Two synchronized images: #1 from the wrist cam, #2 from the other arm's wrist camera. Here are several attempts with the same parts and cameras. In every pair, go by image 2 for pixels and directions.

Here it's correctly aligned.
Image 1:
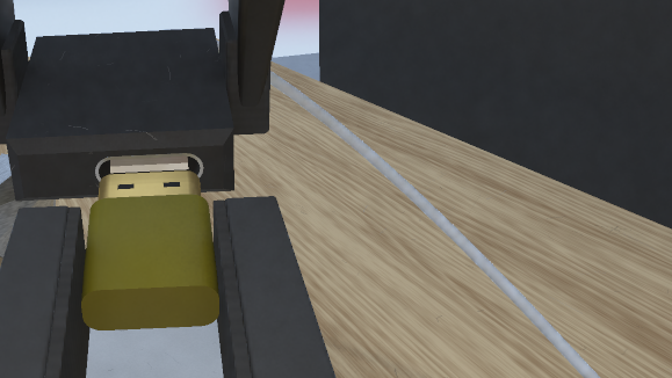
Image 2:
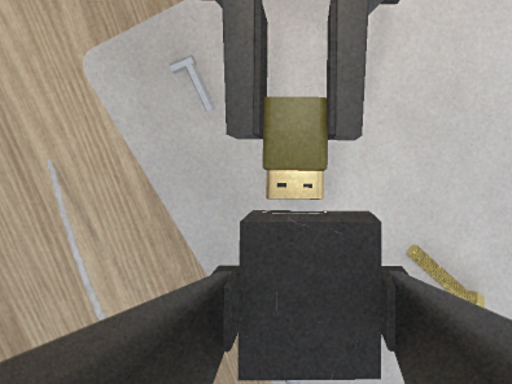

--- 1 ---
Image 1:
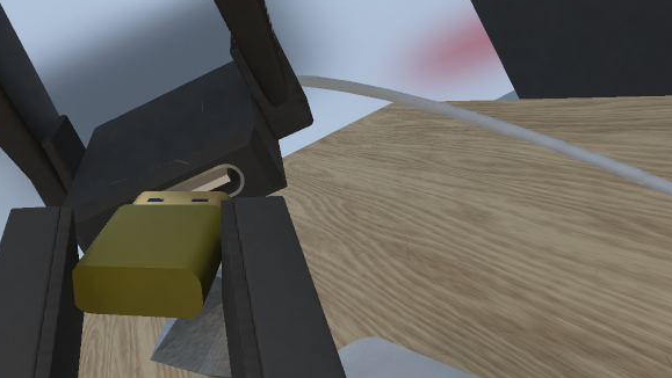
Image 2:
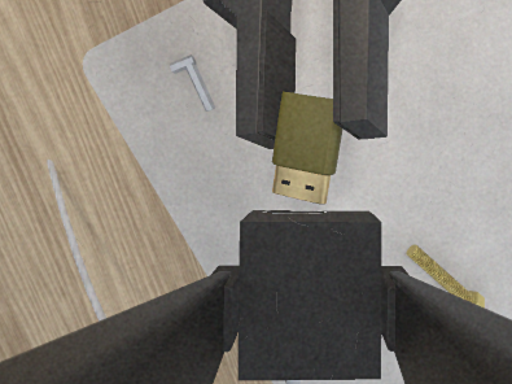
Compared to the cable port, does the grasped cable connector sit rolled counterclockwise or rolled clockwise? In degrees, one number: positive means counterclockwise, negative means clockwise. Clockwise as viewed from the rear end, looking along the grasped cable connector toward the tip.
-21.6
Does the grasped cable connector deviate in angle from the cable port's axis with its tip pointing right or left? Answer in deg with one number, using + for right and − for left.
-8.1
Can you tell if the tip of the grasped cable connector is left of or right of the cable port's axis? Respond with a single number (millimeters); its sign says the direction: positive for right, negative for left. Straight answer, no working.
1.2
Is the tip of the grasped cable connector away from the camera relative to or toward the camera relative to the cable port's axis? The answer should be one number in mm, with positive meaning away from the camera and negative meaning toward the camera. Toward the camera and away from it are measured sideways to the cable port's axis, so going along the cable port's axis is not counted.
-1.4
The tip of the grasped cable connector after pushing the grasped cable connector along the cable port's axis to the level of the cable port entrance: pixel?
[298, 212]
